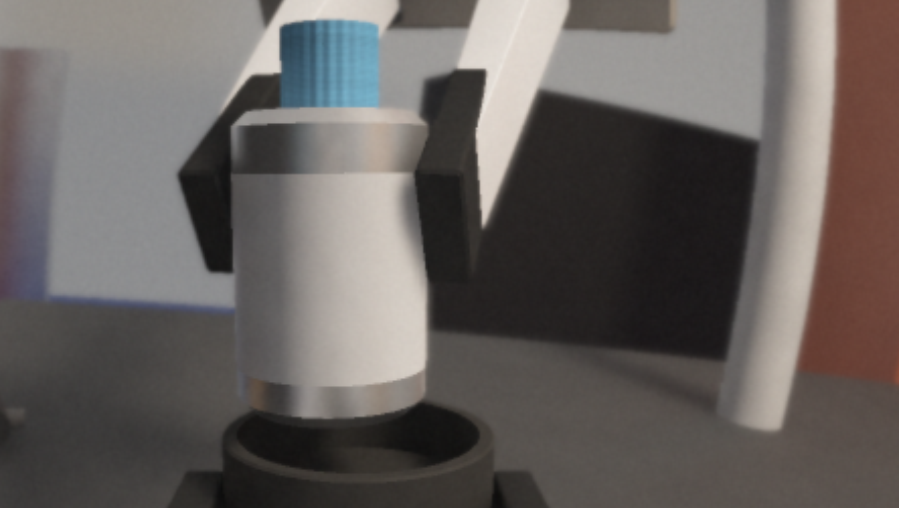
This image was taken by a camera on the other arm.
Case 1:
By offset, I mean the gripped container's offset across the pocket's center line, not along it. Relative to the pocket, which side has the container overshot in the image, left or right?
Left
